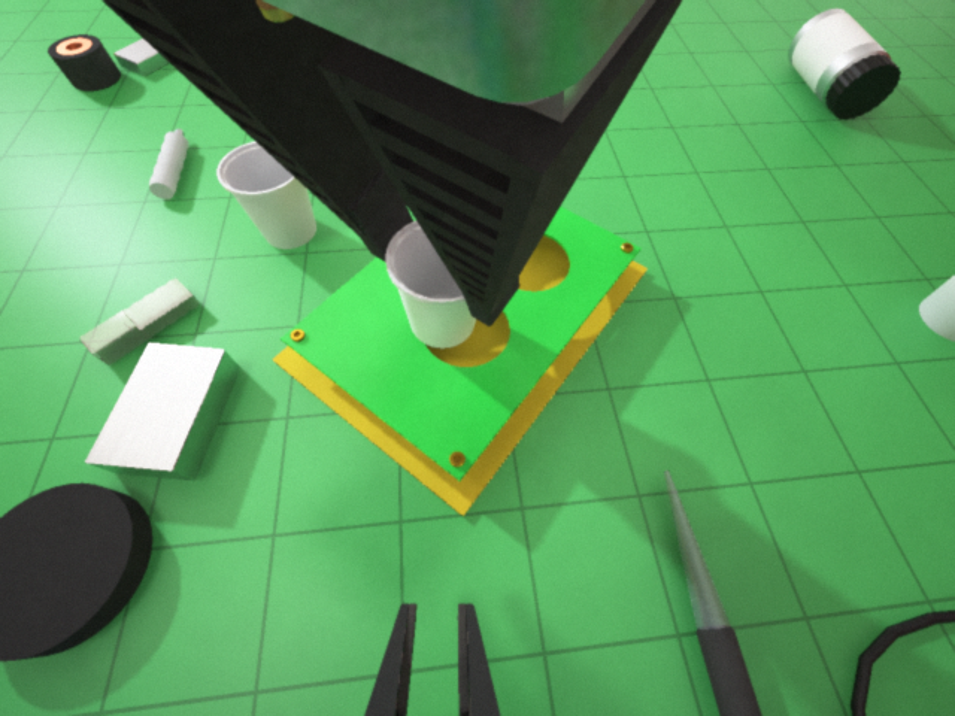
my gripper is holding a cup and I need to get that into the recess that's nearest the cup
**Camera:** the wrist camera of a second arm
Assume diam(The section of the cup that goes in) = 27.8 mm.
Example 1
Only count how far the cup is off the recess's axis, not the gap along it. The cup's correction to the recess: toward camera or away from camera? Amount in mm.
Toward camera, 4 mm.

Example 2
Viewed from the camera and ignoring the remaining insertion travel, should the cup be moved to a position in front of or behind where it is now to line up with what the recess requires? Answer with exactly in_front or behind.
in_front

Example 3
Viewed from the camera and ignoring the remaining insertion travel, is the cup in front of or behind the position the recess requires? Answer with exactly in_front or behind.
behind

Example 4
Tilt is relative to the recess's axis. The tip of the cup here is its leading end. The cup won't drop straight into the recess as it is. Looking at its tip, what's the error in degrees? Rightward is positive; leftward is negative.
-2.2°

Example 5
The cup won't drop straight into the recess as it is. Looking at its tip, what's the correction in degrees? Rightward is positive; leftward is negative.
+2.2°

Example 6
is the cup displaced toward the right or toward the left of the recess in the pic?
toward the left
